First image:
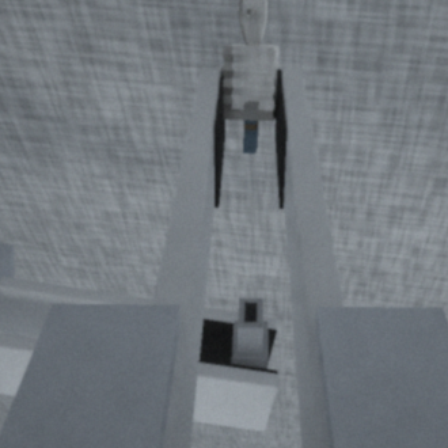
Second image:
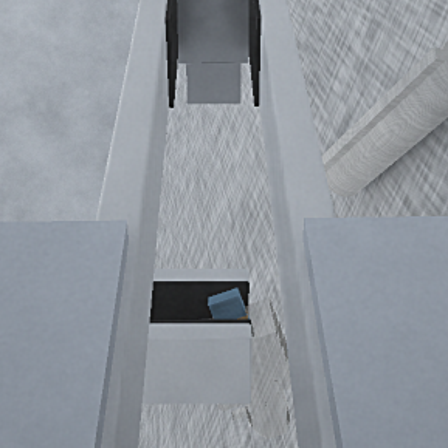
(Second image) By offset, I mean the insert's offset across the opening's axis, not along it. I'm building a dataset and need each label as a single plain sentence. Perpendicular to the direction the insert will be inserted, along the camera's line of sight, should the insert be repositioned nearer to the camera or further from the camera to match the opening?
It should be repositioned further from the camera.

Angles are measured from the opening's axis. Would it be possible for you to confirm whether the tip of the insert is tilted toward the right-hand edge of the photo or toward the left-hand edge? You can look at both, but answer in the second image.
It is tilted toward the left-hand edge.

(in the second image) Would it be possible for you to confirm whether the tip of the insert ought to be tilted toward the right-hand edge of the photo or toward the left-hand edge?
It ought to be tilted toward the right-hand edge.

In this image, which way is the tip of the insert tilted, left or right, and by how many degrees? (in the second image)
Left, 18 degrees

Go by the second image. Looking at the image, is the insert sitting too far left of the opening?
No

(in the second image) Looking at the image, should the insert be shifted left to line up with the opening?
Yes

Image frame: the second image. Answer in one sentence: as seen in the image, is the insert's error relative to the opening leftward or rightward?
Its error is rightward.
